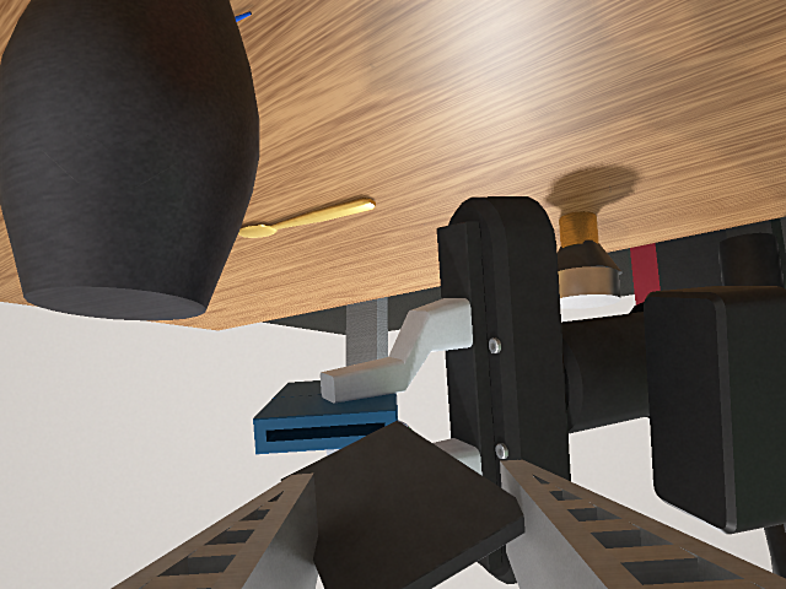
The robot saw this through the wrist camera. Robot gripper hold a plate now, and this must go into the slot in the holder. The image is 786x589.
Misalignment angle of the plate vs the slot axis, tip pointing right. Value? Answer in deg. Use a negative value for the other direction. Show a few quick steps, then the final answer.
Tip at x=342, y=453
50 mm back along its center line: x=406, y=528
If it were straight, that would be at x=316, y=544
The difference has a component of 81.1 px right
At about 5.97 px/mm, that's 81.1 / 5.97 = 13.6 mm
Its back end leans asin(13.6 / 50) = 16° that way, so its tip points left
So: -16
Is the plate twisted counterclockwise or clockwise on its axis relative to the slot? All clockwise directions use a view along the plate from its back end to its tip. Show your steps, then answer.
Across its tip, its midline runs from x=282, y=483 to x=398, y=424
Matched to the slot, that would run from x=277, y=463 to x=403, y=443
So it's rolled about 19° counterclockwise
So: Counterclockwise
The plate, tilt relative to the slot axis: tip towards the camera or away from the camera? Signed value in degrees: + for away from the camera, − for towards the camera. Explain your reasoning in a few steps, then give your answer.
Tip at x=342, y=453
50 mm back along its center line: x=406, y=528
If it were straight, that would be at x=316, y=544
The difference has a component of 38.7 px towards the camera
At about 5.86 px/mm, that's 38.7 / 5.86 = 6.6 mm
Its back end leans asin(6.6 / 50) = 8° that way, so its tip points away from the camera
So: 8
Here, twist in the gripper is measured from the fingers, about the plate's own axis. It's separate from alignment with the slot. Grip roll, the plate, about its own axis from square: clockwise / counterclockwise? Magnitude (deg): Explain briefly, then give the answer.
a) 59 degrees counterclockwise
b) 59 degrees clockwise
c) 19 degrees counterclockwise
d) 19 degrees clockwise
Across its tip, its midline runs from x=282, y=483 to x=398, y=424
Square in the fingers, that would run from x=277, y=463 to x=403, y=444
So it's rolled about 19° counterclockwise
So: c
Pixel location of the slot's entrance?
x=325, y=432
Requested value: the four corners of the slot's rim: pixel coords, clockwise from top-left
x=265, y=430, x=385, y=422, x=385, y=434, x=266, y=442
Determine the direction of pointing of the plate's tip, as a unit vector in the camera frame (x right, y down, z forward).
[-0.28, 0.00, 0.96]
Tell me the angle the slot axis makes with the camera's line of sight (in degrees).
16
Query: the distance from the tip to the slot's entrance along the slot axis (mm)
15.0
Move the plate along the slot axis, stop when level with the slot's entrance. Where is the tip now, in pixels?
x=346, y=437
